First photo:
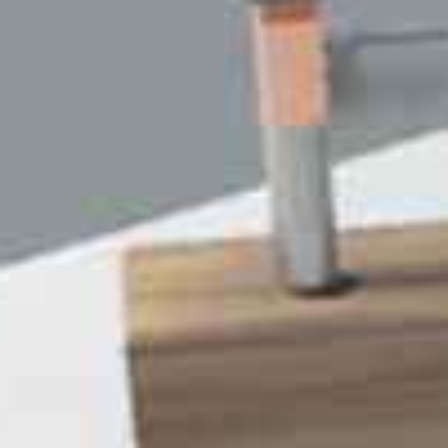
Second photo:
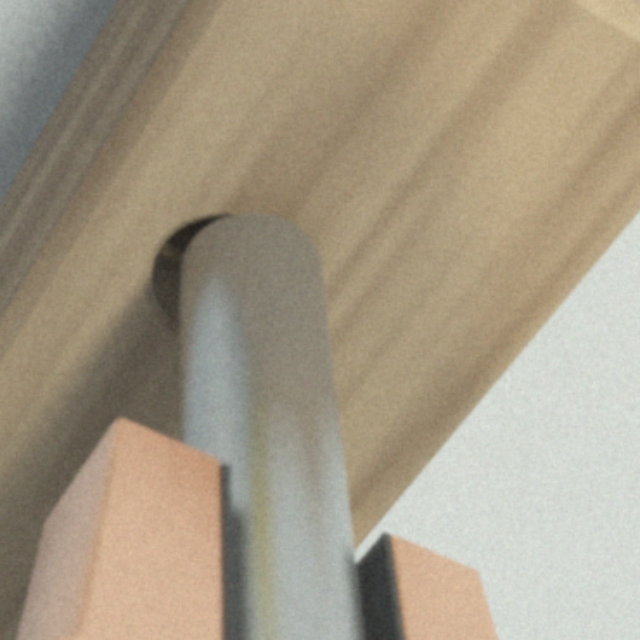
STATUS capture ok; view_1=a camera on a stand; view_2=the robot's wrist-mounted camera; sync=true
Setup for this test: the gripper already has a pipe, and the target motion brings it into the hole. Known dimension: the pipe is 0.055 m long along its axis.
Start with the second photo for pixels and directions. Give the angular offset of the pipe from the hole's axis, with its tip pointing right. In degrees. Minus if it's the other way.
-3

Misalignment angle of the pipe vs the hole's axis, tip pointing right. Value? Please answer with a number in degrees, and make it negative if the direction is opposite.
-3

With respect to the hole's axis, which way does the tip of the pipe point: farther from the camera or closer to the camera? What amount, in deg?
1° closer

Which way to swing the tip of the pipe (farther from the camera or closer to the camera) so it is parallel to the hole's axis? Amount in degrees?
1° farther

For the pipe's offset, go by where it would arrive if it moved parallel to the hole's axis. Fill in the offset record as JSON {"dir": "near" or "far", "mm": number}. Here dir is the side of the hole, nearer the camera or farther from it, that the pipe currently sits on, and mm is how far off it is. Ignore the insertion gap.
{"dir": "near", "mm": 2.7}
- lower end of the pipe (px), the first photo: (307, 274)
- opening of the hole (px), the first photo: (325, 284)
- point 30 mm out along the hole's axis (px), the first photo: (316, 148)
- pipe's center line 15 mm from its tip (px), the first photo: (301, 205)
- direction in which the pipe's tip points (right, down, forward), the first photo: [0.03, 0.88, 0.48]
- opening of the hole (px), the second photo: (224, 284)
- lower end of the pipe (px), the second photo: (251, 273)
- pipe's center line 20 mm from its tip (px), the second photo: (258, 407)
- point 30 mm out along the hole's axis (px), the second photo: (210, 486)
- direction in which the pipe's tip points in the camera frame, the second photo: [-0.05, -0.60, 0.80]
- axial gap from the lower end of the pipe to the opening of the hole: 2.2 mm
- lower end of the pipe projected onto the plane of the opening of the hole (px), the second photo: (252, 261)
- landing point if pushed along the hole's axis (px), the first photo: (307, 284)
